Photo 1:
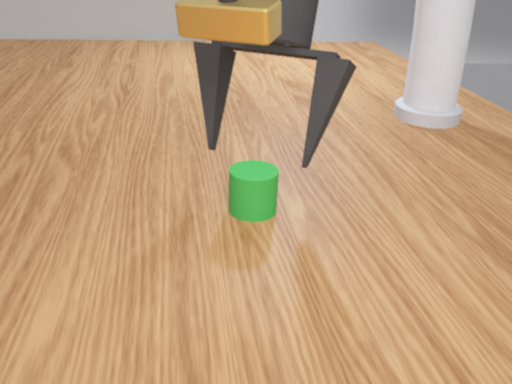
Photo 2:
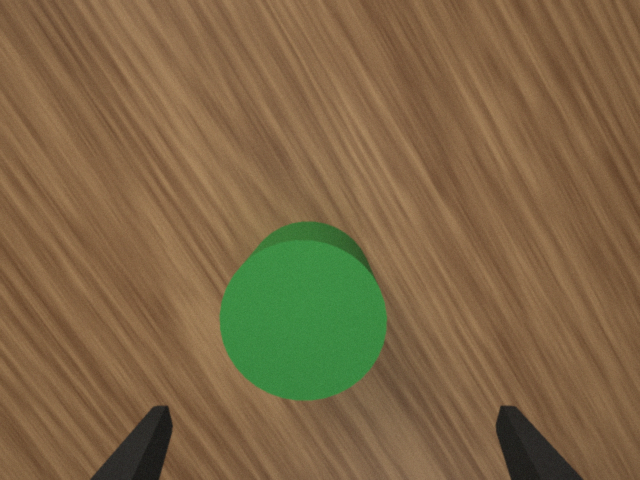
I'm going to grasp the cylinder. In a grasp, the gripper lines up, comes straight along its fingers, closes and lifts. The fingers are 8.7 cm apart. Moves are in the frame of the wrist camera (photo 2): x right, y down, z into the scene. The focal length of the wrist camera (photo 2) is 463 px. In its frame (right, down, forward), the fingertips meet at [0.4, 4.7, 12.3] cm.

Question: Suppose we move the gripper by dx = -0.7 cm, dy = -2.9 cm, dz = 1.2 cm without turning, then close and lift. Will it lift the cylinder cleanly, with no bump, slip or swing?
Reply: Yes

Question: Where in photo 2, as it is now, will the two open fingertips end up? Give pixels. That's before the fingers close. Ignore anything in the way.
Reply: [160, 299] and [458, 299]

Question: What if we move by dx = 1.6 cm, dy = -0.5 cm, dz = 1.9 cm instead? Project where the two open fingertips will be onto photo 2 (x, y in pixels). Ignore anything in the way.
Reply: [241, 377] and [525, 377]
